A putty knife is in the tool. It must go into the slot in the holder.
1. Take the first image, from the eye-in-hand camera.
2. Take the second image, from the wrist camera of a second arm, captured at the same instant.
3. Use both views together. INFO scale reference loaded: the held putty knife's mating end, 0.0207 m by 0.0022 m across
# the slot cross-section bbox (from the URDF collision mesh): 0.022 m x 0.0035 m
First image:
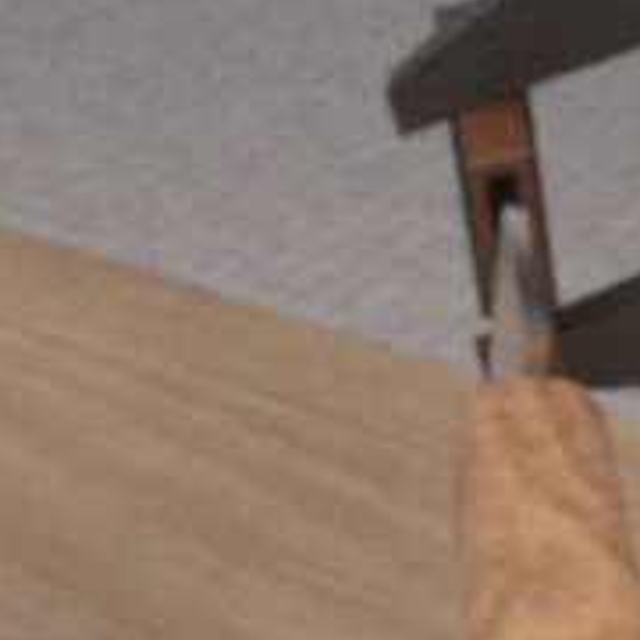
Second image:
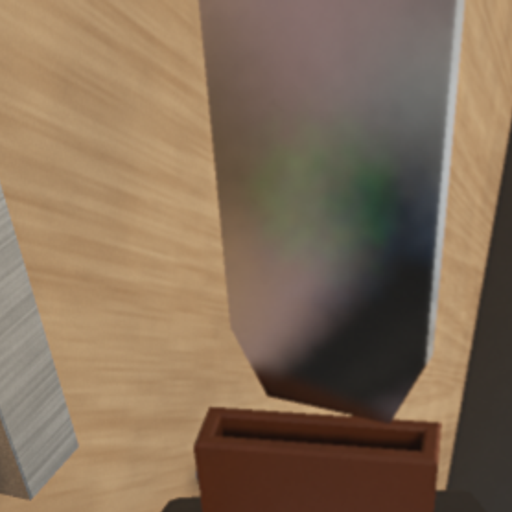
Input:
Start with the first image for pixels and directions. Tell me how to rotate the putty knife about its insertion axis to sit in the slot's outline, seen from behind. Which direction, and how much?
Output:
Counterclockwise, 14 degrees
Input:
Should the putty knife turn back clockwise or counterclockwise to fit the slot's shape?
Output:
counterclockwise
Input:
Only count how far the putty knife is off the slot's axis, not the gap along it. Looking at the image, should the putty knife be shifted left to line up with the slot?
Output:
No
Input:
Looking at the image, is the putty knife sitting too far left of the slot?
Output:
Yes
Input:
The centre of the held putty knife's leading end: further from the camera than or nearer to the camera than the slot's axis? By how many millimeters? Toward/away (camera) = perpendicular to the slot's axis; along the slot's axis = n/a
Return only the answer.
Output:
1.0 mm nearer
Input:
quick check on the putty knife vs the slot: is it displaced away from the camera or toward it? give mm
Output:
toward the camera, 1.0 mm
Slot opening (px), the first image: (515, 278)
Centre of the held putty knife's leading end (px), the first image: (501, 279)
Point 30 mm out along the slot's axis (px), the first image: (535, 398)
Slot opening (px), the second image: (317, 431)
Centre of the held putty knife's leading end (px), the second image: (328, 407)
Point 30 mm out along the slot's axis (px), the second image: (312, 137)
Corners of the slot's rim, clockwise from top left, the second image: (220, 414), (423, 429), (421, 449), (213, 434)
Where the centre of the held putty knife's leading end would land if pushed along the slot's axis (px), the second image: (329, 423)
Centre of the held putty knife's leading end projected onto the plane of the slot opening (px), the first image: (500, 272)
